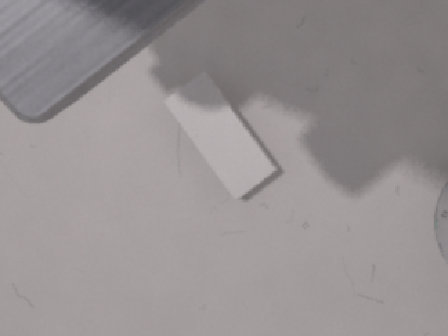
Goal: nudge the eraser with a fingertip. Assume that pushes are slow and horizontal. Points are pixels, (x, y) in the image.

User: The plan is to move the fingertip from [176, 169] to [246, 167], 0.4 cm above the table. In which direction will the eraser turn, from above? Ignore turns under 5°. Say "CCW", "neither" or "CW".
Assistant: CCW
